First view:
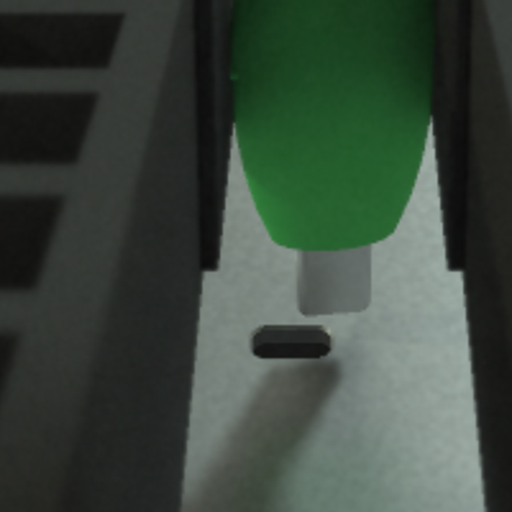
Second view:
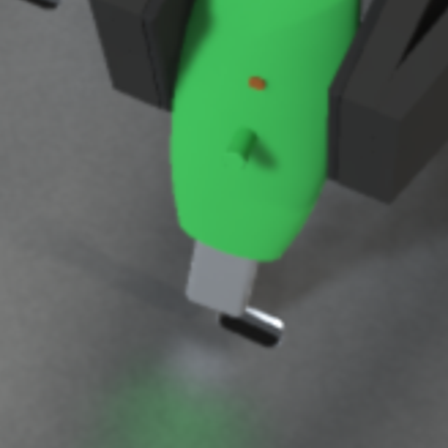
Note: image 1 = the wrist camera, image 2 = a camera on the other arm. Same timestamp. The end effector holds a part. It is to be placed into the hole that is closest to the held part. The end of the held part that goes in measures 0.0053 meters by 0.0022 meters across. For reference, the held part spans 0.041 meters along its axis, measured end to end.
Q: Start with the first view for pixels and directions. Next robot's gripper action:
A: Tilt the part's upper end 3.9° away from the viewer, pivoting on its bottom. Roll it 5.9° clockwise, as seen from its upper end. Move the part 3.1 mm to the left and 1.0 mm toward the viewer. Then push it straight in.

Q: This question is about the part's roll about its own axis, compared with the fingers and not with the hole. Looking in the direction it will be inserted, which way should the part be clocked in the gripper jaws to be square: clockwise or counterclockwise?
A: Clockwise

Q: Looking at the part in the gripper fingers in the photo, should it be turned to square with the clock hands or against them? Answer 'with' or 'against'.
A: with
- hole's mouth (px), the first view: (291, 342)
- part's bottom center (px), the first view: (333, 301)
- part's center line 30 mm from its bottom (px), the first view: (333, 15)
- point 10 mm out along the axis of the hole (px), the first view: (286, 250)
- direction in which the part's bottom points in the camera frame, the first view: [0.00, 0.71, 0.70]
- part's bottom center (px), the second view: (216, 299)
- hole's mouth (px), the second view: (250, 324)
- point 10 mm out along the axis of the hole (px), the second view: (267, 258)
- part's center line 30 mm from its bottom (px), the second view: (271, 46)
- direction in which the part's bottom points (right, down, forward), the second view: [-0.03, 0.66, 0.75]
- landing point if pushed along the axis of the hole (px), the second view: (212, 319)
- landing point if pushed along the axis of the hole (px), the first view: (334, 328)
